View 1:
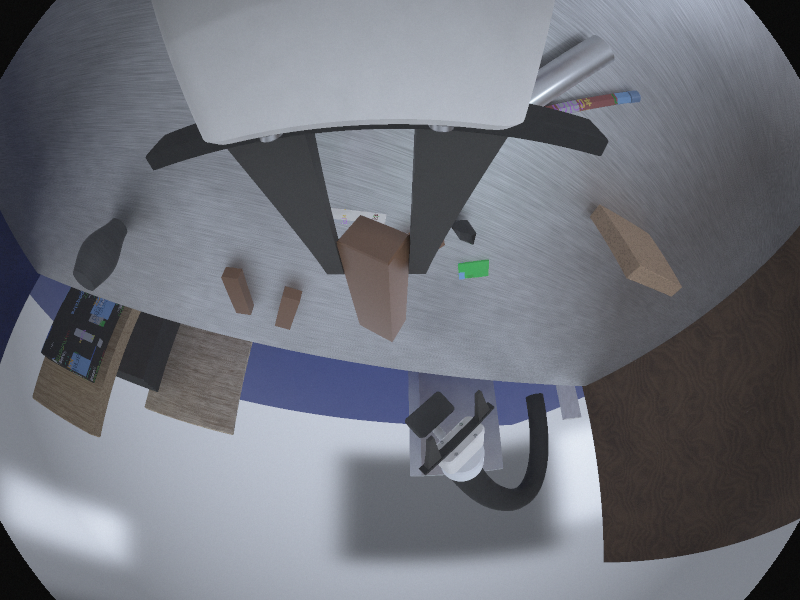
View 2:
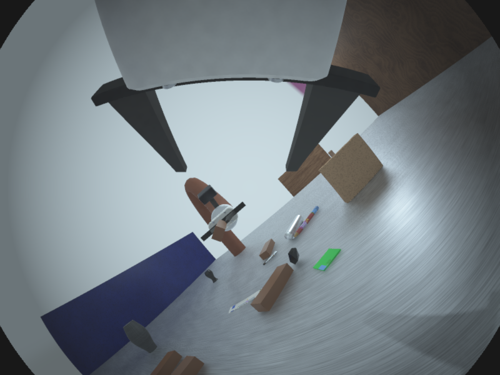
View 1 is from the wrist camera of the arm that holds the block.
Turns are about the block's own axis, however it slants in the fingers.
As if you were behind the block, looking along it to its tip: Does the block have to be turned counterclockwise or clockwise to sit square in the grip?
counterclockwise

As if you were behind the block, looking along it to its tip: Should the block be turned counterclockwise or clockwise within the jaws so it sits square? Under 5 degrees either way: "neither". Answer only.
counterclockwise

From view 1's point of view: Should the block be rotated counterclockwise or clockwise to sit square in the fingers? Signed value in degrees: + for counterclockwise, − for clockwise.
29.4

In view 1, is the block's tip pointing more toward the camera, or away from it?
away

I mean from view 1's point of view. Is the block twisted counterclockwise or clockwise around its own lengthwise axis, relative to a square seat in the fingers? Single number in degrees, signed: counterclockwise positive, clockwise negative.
-29.4
